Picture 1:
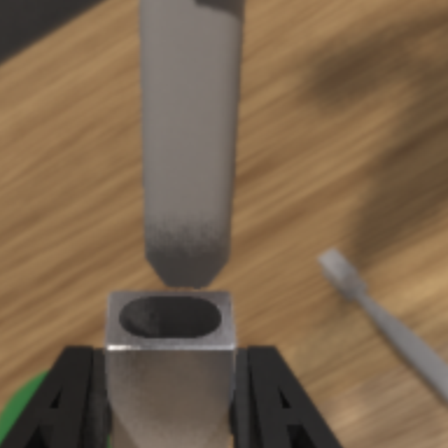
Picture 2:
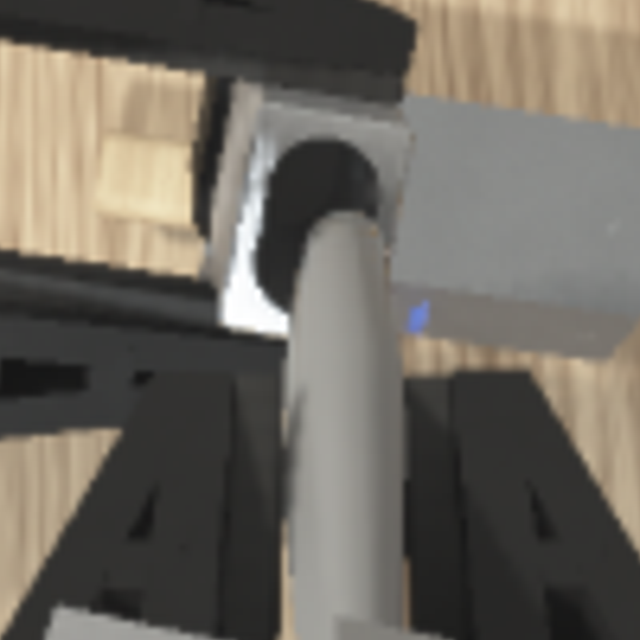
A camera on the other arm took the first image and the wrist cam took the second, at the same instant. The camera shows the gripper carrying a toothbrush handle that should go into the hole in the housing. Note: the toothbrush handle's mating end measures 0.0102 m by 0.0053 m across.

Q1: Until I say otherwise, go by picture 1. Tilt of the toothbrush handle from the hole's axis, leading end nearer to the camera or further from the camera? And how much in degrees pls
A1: further, 3°
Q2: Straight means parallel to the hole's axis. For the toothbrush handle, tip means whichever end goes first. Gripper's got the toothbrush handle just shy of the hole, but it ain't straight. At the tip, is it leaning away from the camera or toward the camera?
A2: Away
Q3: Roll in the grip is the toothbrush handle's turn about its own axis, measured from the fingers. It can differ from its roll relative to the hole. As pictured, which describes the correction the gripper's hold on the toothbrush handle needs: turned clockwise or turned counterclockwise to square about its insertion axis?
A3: It needs to be turned counterclockwise.
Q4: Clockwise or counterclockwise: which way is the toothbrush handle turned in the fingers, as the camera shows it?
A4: clockwise
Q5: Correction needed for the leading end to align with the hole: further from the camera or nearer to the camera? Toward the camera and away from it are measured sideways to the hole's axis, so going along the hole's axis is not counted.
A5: nearer
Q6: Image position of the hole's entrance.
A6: (170, 316)
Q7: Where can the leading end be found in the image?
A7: (186, 279)
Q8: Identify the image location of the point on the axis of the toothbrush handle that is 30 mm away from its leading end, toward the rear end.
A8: (191, 54)
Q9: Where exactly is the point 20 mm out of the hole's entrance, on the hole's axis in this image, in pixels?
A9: (170, 179)
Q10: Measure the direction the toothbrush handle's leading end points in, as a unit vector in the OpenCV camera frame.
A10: [0.00, 0.73, 0.68]
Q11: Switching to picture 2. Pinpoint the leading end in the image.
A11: (335, 274)
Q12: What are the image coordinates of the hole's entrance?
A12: (316, 228)
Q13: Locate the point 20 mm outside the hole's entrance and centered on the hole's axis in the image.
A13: (335, 290)
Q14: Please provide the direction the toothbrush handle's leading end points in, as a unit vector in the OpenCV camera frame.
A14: [0.00, -0.19, 0.98]
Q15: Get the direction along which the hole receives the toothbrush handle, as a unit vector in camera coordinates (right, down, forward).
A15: [-0.06, -0.20, 0.98]
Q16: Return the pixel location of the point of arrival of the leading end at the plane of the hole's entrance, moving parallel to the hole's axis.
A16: (331, 260)
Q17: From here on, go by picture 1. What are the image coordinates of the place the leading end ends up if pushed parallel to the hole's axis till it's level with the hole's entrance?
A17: (186, 309)
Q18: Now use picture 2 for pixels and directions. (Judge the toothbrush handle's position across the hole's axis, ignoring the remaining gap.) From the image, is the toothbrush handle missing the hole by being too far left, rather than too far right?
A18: No
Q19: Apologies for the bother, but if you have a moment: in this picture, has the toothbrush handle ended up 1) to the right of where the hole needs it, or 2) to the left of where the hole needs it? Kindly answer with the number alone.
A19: 1
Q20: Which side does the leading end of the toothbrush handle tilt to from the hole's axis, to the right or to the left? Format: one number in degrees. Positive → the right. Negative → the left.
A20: 3
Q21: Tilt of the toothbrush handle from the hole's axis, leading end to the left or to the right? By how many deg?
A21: right, 3°
